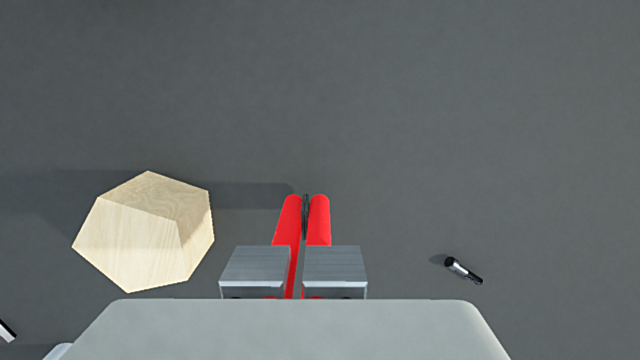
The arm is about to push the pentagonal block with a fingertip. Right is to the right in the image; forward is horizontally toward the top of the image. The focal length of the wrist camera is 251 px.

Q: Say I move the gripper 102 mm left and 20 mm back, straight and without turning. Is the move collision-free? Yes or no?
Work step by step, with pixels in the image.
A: Path of the gripper's tip: (307, 207) to (152, 233)
Height above the table: 15 mm to 15 mm
After 57 mm, a finger hits the pentagonal block at (198, 217).
Answer: No
